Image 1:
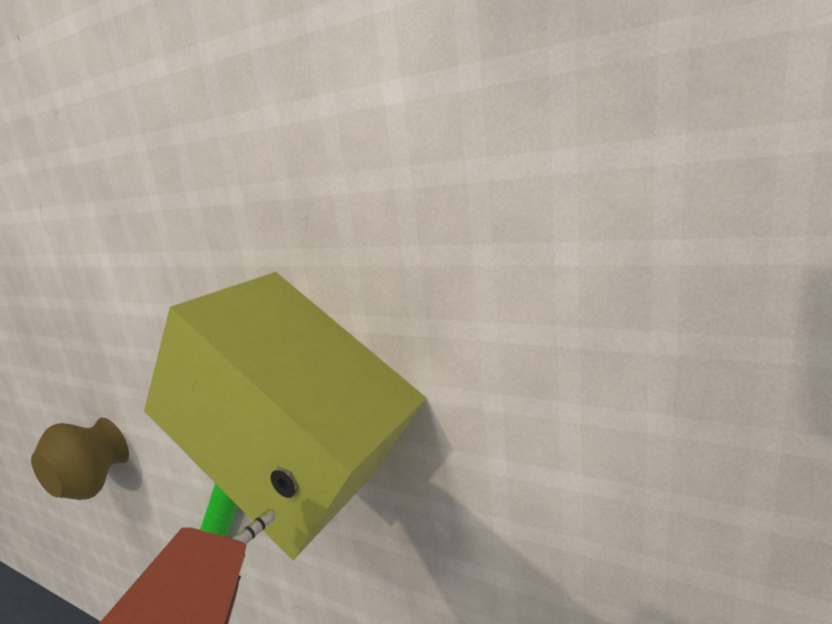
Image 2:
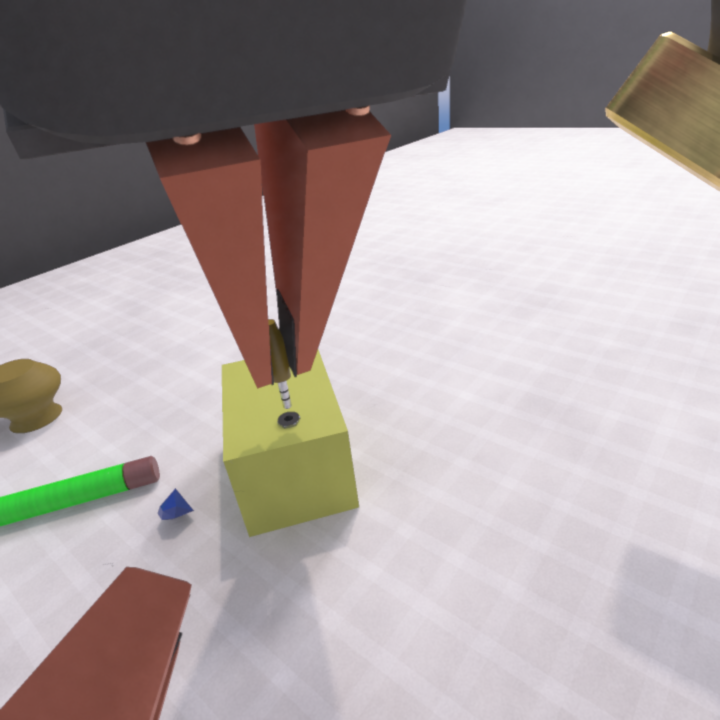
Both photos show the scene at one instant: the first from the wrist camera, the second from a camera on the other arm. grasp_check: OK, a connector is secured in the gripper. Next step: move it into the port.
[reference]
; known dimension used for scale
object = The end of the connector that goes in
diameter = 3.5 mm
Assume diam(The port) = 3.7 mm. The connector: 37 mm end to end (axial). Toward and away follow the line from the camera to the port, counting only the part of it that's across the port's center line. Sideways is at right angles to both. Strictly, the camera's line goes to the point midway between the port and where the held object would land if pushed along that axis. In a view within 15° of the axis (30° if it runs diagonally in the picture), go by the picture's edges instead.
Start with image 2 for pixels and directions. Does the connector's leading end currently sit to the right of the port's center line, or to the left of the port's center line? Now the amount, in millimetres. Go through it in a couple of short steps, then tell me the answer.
Tip at (287, 407), port at (288, 418)
Gap along the axis ≈ 8.9 mm
Pushed straight in, it lands at (291, 424)
Its miss has a component of 1.7 px to the right
Scale that way ≈ 2.52 px/mm
Offset = 1.7 / 2.52 = 0.7 mm
Answer: right, 0.7 mm
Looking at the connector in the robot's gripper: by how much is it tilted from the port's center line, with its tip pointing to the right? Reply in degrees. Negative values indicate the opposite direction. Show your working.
Tip at (287, 407)
30 mm back along its center line: (271, 339)
If it were straight, that would be at (272, 340)
The difference has a component of 0.5 px to the left
At about 2.84 px/mm, that's 0.5 / 2.84 = 0.2 mm
Its back end leans asin(0.2 / 30) = 0° that way
Answer: 0
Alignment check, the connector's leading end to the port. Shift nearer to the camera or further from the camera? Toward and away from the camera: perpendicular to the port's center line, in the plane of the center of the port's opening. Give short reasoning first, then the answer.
Image 2: tip at (287, 407), port at (288, 418)
Image 1: tip at (272, 513), port at (282, 483)
Let g be the gap along the axis, d the offset away from image 2's camera, and s the offset to the right in image 2
s ≈ 0.7 mm
In image 2 it looks 4.3 mm out along the axis: 0.79 g + 0.61 d = 4.3
In image 1 it looks 4.2 mm across the axis (down is positive): -0.97 d - 0.24 s = 4.2
Solving: g = 8.9 mm, d = -4.5 mm
Answer: further
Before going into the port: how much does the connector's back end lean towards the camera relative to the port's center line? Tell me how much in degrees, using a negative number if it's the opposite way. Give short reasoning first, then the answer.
If it were straight, the connector would be seen about 54° from end-on
It's seen about 55° from end-on
Its back end leans 55 - 54 = 1° further from the camera, so its tip points nearer to the camera
Answer: -1
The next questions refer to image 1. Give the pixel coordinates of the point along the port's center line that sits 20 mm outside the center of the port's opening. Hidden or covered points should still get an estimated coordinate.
(227, 530)
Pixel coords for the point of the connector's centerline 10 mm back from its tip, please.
(243, 538)
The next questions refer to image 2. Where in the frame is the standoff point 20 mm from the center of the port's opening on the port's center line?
(279, 377)
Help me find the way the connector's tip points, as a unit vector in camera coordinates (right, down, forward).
[0.11, 0.85, 0.51]
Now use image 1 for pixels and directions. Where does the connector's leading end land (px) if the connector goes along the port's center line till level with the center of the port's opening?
(294, 493)
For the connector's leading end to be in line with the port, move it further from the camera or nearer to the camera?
further
